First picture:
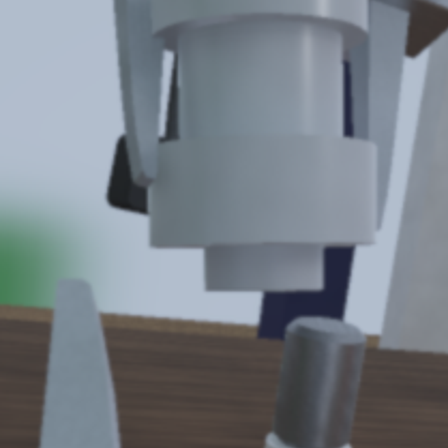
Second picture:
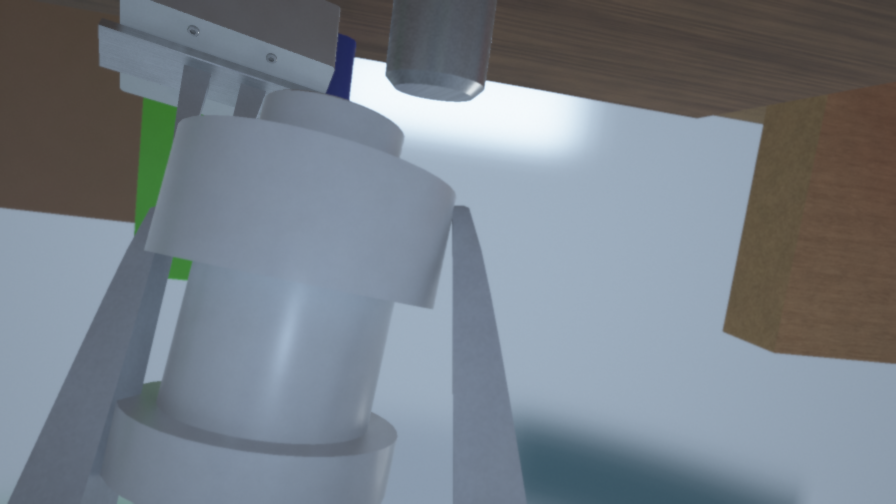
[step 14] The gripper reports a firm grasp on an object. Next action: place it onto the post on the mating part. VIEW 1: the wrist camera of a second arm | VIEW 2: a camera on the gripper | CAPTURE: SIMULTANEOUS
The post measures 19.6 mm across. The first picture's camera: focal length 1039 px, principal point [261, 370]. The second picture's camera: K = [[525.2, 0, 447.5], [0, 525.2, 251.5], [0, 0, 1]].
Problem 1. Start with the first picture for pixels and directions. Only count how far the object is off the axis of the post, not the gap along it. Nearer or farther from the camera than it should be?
nearer
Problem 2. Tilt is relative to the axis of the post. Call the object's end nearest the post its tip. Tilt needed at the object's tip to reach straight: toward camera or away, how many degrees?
Away, 9.3°
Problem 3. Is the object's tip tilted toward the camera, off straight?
Yes.
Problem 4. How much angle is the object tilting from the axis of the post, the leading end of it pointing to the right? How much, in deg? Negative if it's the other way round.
9.1
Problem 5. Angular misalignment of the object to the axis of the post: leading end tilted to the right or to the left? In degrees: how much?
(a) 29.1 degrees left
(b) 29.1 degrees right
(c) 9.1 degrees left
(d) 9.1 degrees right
d
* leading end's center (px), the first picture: [263, 290]
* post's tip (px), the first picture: [327, 325]
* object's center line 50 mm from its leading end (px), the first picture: [260, 70]
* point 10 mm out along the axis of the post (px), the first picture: [334, 284]
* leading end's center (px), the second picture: [336, 120]
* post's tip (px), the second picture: [433, 93]
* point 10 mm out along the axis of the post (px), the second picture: [427, 145]
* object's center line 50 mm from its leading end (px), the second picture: [277, 373]
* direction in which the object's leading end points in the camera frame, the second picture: [0.20, -0.97, 0.11]
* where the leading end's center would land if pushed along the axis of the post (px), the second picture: [341, 80]
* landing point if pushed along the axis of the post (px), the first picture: [259, 322]
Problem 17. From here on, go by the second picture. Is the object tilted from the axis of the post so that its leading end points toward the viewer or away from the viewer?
away
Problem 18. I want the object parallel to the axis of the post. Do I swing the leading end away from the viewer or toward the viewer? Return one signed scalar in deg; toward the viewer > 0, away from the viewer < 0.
11.7
